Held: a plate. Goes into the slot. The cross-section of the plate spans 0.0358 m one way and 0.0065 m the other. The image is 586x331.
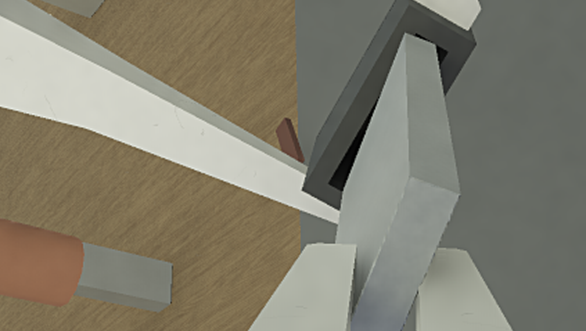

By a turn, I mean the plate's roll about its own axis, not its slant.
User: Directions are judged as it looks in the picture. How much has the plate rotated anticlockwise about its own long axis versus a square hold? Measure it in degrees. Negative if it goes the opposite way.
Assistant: -19
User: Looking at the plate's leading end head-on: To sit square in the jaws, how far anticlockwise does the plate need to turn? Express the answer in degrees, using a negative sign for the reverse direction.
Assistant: -19
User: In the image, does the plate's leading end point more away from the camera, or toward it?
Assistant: away
